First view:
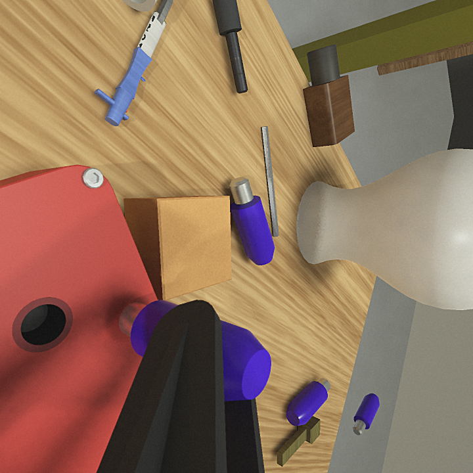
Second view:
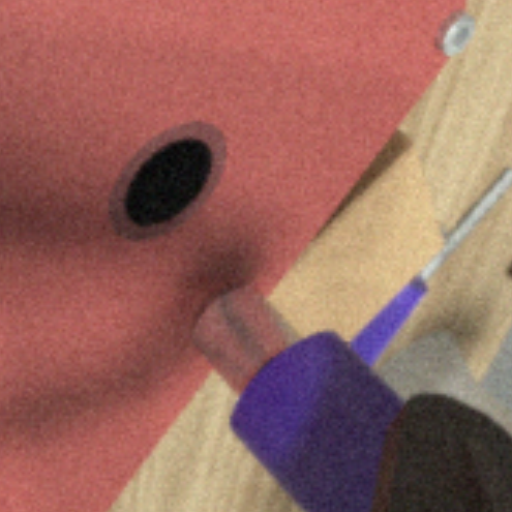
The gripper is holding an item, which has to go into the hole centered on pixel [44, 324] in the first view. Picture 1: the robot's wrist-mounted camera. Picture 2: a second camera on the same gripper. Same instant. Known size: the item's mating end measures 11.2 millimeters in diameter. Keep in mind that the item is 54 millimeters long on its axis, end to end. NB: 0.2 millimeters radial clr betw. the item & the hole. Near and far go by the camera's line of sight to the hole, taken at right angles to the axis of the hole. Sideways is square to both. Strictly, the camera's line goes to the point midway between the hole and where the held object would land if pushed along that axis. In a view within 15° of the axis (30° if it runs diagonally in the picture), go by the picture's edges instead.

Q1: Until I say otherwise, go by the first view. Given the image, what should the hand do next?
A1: Move the item 13.1 mm toward the bottom of the picture and 23.2 mm toward the viewer. Then slide it straight in.
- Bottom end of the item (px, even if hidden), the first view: [131, 317]
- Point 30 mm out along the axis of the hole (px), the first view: [94, 357]
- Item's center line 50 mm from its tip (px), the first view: [244, 368]
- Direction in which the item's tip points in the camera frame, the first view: [-0.77, -0.11, 0.63]
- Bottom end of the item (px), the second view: [218, 309]
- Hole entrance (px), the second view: [169, 183]
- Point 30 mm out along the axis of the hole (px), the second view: [360, 371]
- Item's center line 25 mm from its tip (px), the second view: [345, 446]
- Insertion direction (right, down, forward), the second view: [-0.70, -0.59, 0.41]
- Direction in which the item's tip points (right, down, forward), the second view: [-0.68, -0.62, 0.40]
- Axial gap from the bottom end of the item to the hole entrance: 1.4 mm
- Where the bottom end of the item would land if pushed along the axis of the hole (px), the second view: [212, 302]
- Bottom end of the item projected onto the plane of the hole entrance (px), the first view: [128, 316]

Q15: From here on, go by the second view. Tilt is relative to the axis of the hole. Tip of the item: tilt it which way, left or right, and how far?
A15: 2° to the left

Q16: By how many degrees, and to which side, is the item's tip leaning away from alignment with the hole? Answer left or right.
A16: 2 degrees, right
